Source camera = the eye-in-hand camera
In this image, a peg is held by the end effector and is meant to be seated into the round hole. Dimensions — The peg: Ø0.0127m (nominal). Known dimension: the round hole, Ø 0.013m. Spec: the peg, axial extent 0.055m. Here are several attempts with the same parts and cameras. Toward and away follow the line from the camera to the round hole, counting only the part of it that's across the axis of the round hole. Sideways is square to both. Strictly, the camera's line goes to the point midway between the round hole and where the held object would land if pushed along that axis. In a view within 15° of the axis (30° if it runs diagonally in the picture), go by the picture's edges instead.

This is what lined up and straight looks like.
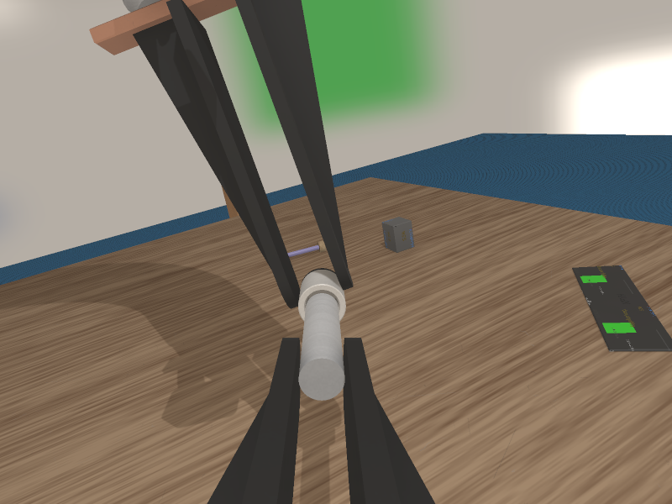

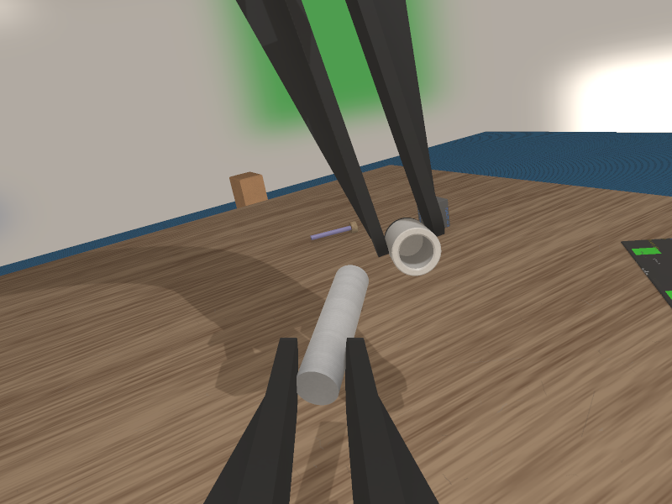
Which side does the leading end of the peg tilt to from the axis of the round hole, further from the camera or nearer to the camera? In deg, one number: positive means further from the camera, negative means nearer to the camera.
-10
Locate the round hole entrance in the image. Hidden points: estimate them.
(416, 252)
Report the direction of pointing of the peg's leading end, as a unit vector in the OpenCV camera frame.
[0.21, -0.50, 0.84]

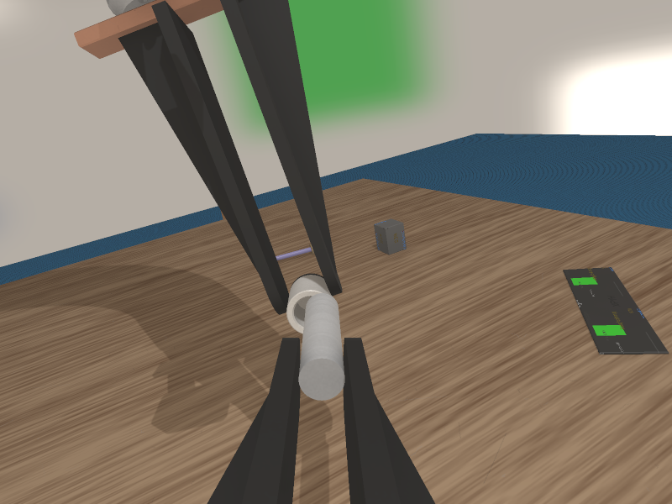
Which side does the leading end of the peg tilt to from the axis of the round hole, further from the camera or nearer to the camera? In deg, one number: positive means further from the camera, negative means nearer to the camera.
0
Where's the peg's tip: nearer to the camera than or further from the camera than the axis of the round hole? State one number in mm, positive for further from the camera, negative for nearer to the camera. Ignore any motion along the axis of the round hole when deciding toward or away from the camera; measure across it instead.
-2
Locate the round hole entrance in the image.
(310, 313)
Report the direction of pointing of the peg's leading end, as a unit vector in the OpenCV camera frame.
[-0.02, -0.24, 0.97]

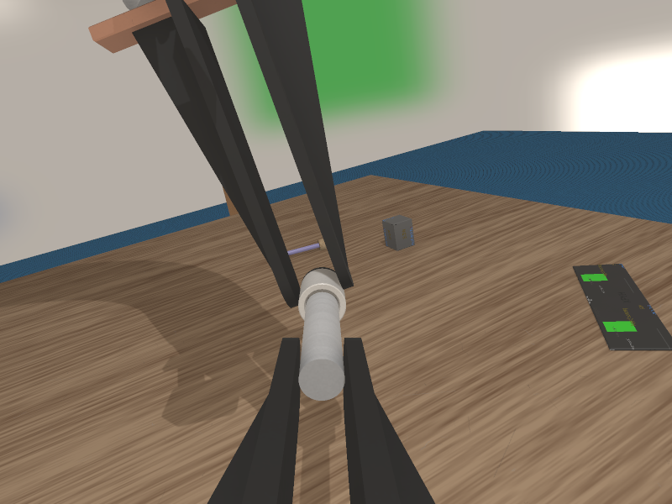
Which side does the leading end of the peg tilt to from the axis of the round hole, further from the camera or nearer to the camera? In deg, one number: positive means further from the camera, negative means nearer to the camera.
0
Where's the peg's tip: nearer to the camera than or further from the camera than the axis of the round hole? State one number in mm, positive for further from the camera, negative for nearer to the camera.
0
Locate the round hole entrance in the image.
(322, 306)
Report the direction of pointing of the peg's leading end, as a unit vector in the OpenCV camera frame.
[-0.02, -0.25, 0.97]

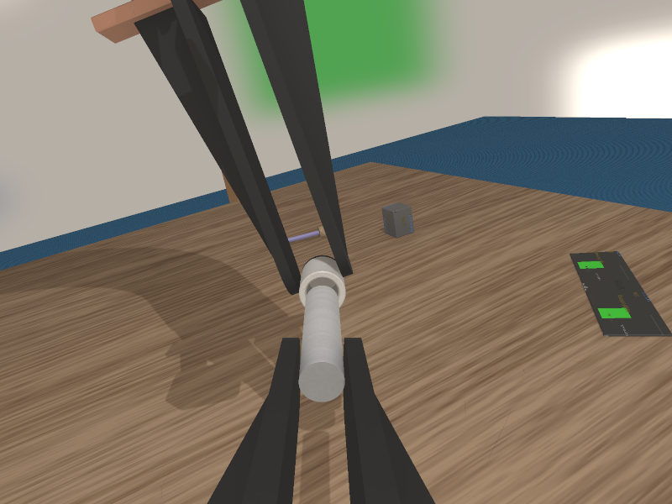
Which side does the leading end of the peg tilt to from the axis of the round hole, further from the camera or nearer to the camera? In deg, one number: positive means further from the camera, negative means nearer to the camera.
-2
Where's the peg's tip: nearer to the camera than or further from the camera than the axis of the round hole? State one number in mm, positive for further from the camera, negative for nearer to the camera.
0
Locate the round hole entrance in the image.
(322, 293)
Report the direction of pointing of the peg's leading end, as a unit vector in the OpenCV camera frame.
[-0.02, -0.31, 0.95]

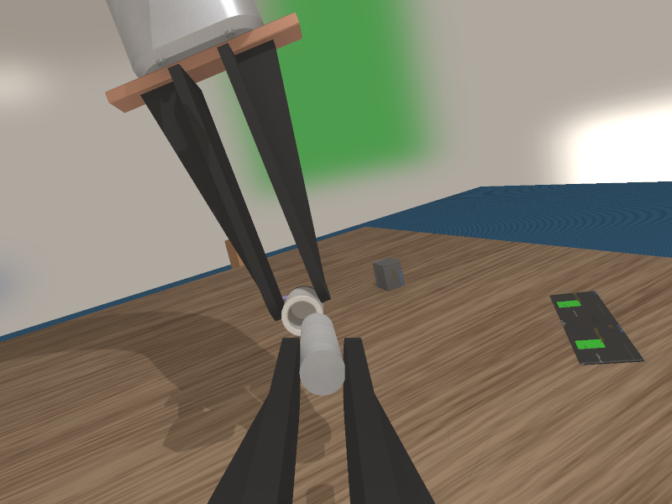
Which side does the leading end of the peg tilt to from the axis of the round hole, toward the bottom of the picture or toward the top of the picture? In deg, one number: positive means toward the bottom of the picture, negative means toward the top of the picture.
3
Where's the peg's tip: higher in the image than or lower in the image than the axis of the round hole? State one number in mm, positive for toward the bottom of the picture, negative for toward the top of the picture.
-2
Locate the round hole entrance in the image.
(302, 316)
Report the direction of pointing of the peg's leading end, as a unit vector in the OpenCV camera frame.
[-0.06, -0.06, 1.00]

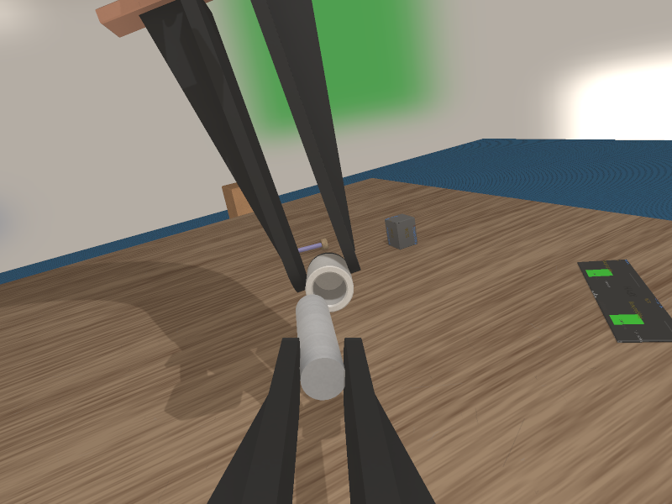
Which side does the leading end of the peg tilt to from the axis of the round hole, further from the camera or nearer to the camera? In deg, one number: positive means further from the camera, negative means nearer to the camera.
0
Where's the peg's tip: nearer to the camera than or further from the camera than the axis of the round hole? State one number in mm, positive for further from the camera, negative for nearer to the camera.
8
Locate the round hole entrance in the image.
(329, 289)
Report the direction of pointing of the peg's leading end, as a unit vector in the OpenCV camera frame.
[-0.10, -0.23, 0.97]

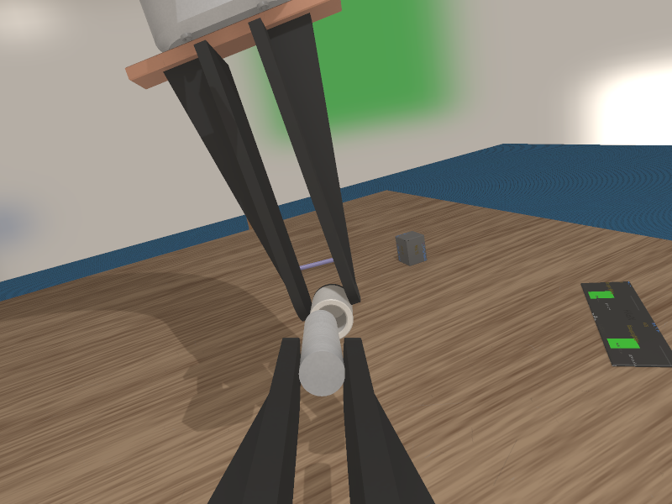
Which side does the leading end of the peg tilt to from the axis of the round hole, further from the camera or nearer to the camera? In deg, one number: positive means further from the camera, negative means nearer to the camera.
8
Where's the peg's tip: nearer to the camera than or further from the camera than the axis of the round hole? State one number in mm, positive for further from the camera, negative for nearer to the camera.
-3
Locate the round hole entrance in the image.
(331, 320)
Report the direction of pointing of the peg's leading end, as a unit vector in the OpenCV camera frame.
[-0.03, -0.09, 1.00]
